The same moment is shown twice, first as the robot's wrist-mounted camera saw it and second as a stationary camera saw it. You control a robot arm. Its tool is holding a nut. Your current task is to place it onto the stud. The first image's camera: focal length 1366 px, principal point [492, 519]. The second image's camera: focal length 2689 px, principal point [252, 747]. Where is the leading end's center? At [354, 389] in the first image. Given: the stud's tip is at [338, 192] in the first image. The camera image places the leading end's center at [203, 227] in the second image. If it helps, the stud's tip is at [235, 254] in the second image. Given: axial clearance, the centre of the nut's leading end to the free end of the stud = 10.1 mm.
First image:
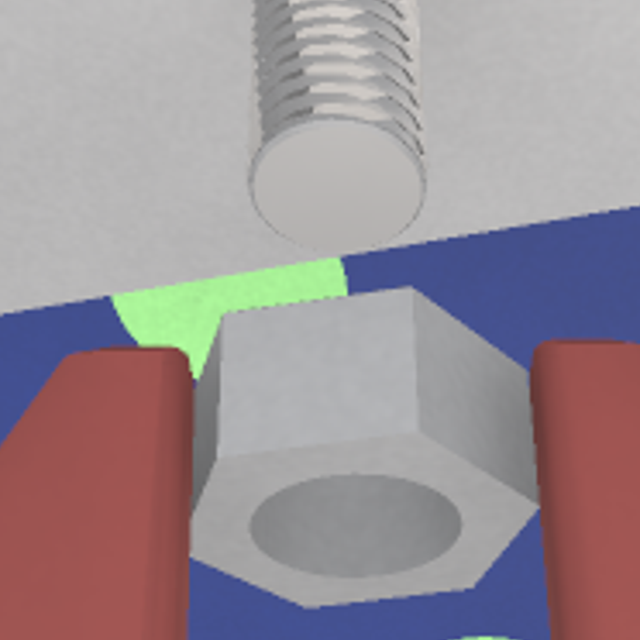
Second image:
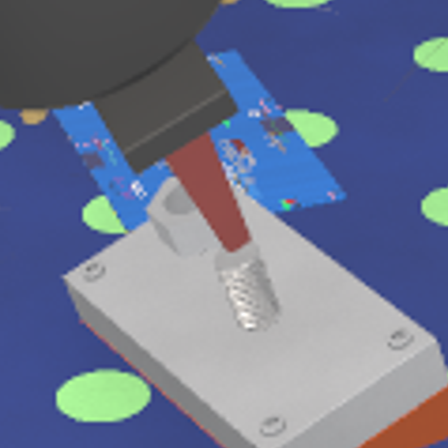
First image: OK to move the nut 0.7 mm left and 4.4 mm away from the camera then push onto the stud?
No. That move goes the wrong way. Tilt the nut's back end 3 degrees toward the camera, pivoting on its leading end. Move the nut 0.7 mm left and 4.4 mm toward the camera. Then push it straight on.

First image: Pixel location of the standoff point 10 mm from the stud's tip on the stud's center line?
[339, 333]

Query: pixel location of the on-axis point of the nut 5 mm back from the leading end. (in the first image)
[355, 469]

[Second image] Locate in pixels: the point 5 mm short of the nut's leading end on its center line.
[194, 209]

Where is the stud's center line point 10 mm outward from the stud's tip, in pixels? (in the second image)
[221, 217]

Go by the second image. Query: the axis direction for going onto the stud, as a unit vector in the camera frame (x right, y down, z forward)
[0.28, 0.63, 0.73]

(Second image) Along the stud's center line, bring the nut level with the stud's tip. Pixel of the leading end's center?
[217, 265]

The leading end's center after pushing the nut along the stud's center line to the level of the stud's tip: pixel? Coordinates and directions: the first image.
[351, 250]

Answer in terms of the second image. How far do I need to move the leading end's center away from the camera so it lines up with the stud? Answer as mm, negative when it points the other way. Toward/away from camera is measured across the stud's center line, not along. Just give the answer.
1.1

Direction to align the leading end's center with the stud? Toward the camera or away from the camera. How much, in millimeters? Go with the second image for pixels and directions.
away, 1.1 mm
